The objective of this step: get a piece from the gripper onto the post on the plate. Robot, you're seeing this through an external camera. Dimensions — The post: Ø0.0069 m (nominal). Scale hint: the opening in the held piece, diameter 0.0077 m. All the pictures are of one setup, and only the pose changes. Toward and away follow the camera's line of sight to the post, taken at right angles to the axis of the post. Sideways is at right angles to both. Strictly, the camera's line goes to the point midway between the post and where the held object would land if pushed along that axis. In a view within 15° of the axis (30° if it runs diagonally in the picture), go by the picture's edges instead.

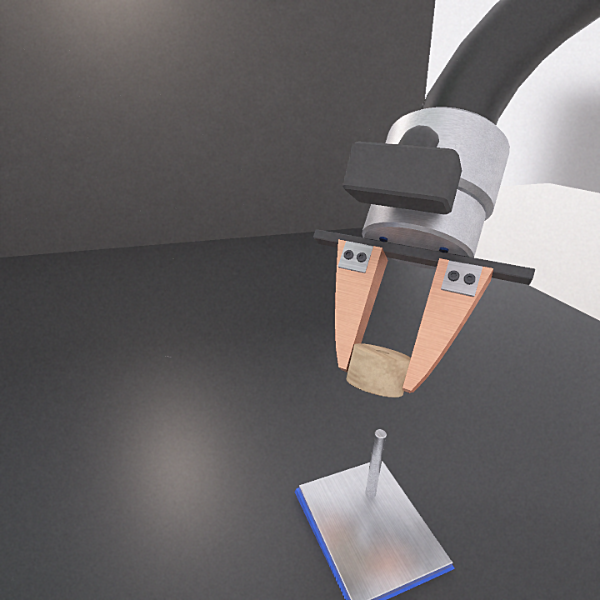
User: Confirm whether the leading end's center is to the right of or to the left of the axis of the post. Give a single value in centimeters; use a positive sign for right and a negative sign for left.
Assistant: -0.75
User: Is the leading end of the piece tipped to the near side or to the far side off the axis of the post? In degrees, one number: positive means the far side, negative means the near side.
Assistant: -25.6
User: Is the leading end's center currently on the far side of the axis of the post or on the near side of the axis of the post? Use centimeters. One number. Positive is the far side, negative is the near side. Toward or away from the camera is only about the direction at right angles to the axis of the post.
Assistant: 0.54
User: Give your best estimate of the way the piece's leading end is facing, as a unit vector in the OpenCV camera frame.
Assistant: [-0.21, 0.97, 0.11]

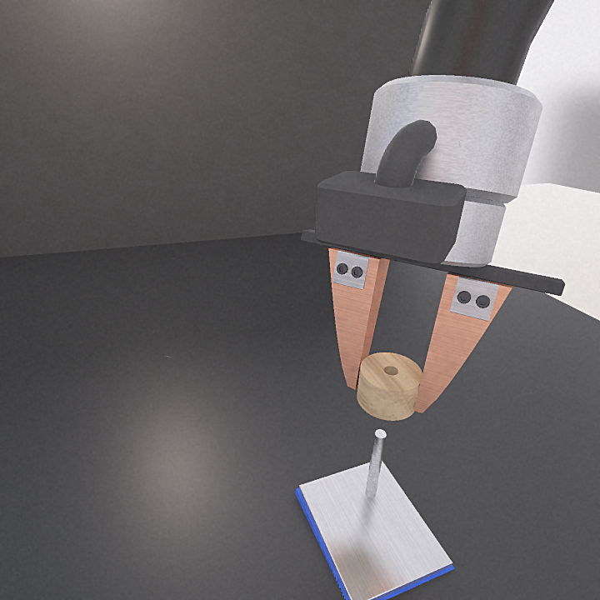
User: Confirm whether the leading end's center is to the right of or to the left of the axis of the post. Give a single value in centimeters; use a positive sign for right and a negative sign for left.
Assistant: 0.00
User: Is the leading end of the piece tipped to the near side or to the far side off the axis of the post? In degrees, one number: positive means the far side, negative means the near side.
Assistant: 0.0
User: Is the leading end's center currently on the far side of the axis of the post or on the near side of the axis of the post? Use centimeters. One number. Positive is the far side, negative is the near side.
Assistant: 0.00
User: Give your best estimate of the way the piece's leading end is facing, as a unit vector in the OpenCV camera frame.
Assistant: [-0.02, 0.87, 0.50]

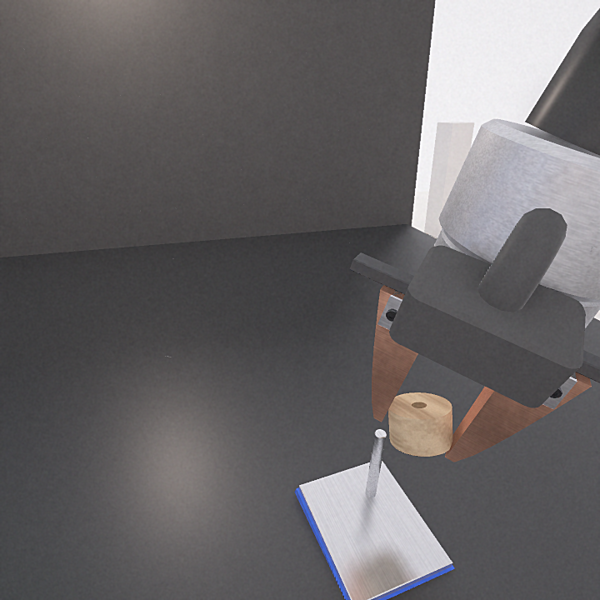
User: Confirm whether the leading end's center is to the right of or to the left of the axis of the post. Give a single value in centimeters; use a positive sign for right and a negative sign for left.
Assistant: 2.16
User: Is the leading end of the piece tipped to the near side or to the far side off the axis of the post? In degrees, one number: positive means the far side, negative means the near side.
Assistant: -15.6
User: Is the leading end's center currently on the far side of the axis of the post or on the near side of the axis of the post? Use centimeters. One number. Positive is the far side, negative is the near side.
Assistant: -0.87
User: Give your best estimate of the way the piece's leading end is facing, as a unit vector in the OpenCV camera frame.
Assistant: [0.10, 0.98, 0.19]

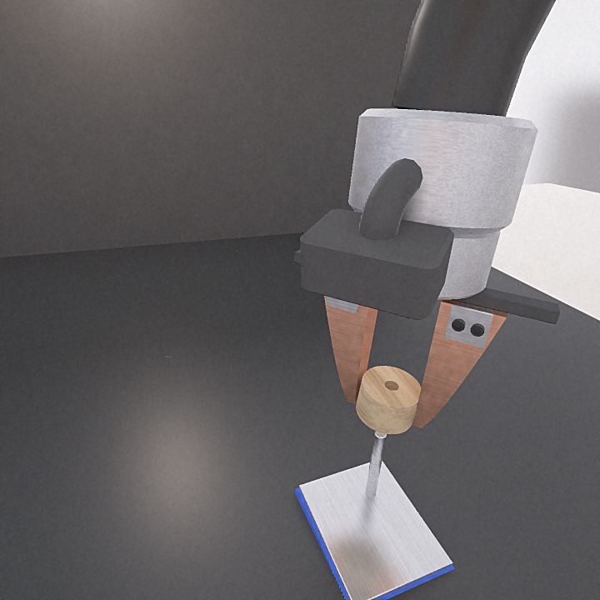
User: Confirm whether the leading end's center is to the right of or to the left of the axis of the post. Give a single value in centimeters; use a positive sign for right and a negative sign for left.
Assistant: 0.00
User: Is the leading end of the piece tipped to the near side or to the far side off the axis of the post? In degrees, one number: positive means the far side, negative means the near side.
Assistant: 1.1
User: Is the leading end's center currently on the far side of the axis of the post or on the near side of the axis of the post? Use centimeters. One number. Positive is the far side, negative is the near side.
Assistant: 0.12
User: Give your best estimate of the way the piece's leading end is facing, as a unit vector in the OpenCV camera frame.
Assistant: [-0.09, 0.84, 0.53]
